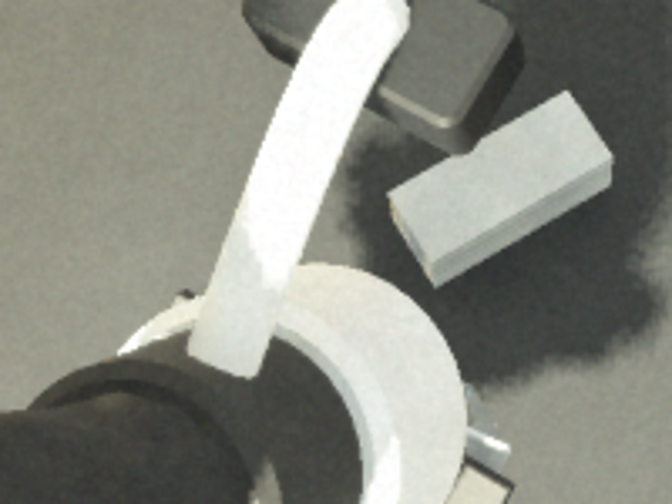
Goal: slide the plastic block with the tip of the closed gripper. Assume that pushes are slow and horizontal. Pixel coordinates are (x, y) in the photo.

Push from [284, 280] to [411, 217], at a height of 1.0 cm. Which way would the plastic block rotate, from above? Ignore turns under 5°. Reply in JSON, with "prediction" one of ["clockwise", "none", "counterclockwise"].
{"prediction": "none"}
